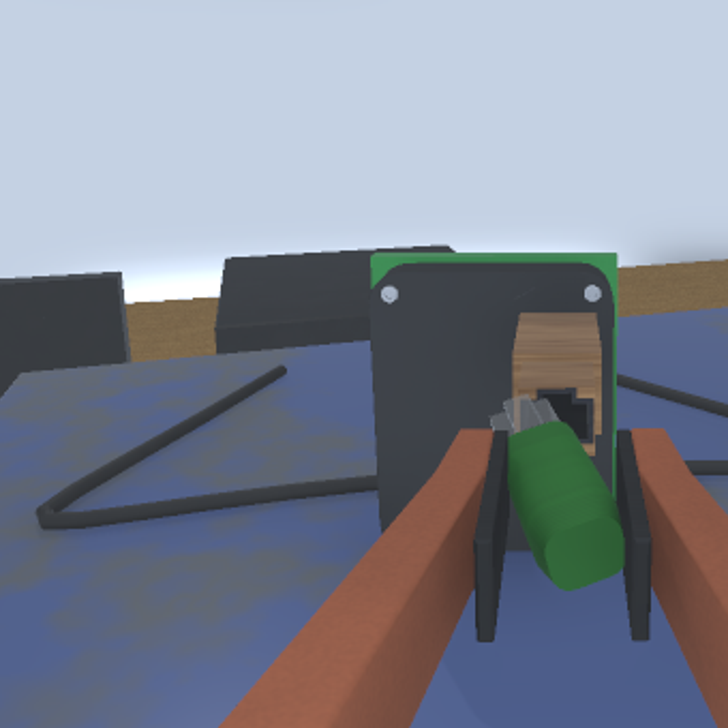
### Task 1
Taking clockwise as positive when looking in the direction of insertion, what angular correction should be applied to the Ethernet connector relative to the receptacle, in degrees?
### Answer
14°
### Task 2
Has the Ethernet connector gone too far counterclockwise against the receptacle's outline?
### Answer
Yes
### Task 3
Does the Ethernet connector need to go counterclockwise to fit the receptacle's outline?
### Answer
No
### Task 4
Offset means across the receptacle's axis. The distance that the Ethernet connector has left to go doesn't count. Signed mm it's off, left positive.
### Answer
7 mm
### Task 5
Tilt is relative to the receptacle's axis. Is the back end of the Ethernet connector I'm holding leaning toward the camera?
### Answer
No.
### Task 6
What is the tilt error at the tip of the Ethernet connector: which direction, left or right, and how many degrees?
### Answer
Left, 15°
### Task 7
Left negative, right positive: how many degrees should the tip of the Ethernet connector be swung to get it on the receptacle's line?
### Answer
15°
